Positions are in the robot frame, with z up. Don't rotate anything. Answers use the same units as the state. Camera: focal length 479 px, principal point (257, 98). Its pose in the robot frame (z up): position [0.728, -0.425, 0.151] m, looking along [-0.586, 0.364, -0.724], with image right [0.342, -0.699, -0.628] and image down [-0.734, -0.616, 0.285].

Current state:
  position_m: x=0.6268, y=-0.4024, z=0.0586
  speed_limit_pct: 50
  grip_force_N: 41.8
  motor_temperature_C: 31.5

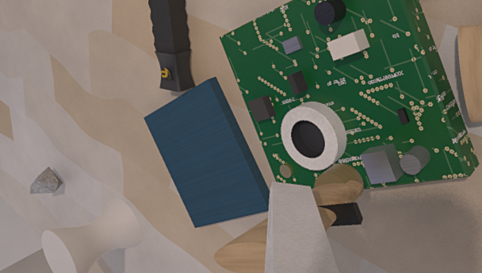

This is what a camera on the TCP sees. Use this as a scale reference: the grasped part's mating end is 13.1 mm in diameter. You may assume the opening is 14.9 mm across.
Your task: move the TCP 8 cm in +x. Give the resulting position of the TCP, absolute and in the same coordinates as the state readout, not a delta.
x=0.7068, y=-0.4024, z=0.0586
